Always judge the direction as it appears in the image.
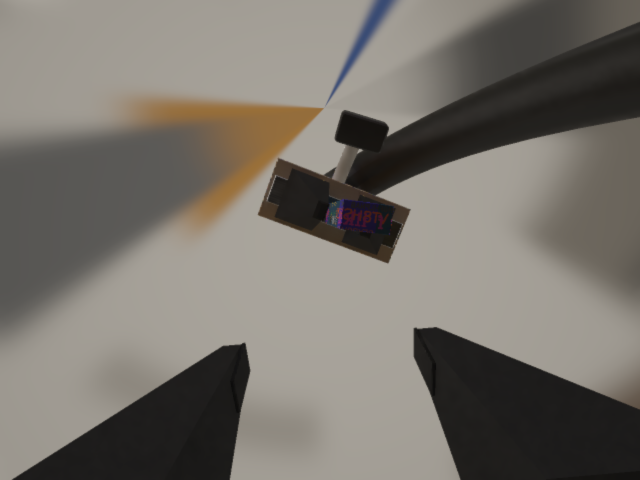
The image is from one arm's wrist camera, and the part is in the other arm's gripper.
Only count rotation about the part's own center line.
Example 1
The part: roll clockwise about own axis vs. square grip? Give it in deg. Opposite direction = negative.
-13.1
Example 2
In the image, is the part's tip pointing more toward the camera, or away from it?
toward
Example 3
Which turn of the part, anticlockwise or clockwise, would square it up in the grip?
clockwise
